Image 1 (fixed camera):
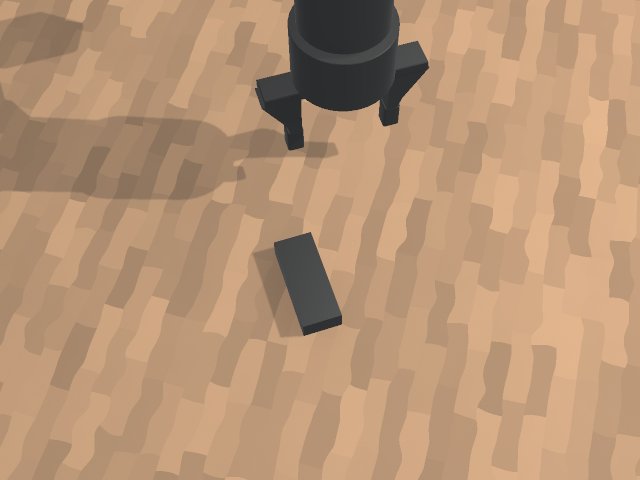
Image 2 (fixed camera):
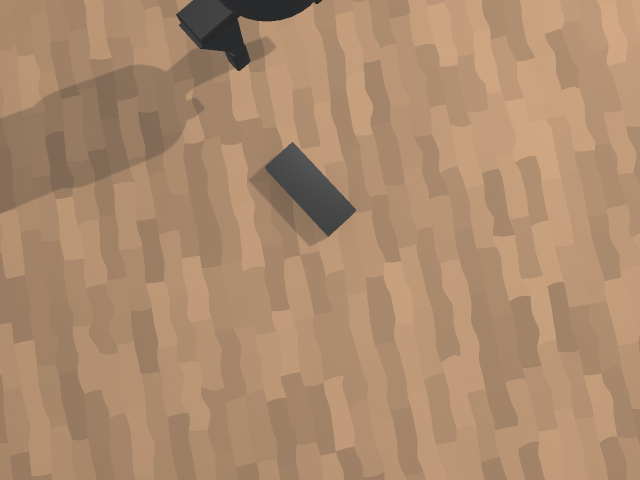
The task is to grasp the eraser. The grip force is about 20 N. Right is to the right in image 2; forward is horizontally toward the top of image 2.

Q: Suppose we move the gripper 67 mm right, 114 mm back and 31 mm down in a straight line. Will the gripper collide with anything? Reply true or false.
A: true
